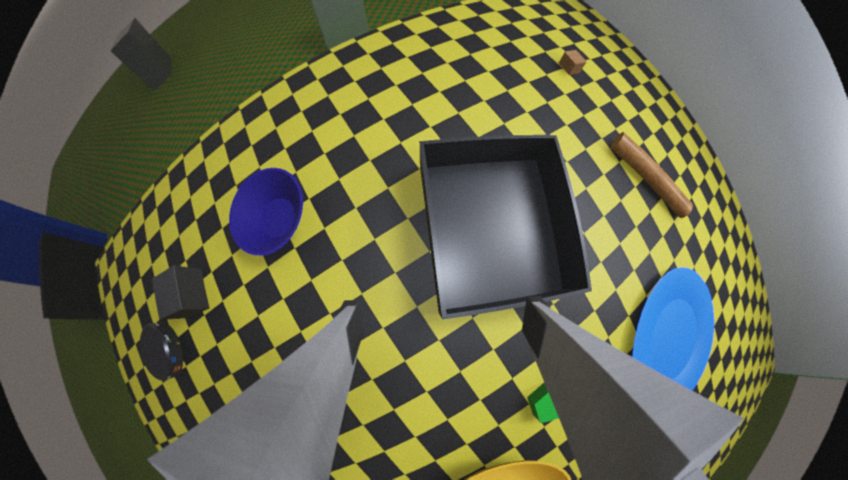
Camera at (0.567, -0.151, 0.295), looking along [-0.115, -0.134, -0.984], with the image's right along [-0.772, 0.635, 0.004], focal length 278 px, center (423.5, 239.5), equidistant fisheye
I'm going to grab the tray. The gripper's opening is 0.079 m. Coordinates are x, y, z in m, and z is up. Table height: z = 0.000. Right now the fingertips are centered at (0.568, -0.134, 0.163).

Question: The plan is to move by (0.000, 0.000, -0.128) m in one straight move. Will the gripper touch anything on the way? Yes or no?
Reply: Yes
